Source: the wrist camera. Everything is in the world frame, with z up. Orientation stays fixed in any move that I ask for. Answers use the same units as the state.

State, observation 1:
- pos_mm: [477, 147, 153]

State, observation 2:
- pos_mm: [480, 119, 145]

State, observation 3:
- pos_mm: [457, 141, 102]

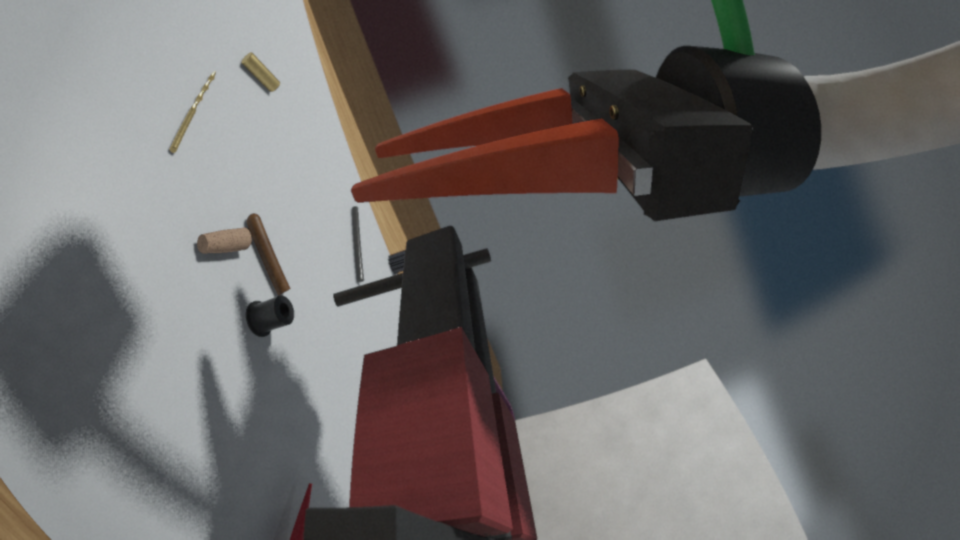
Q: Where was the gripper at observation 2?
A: [480, 119, 145]
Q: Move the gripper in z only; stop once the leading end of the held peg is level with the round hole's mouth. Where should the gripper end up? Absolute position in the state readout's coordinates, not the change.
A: [457, 141, 71]
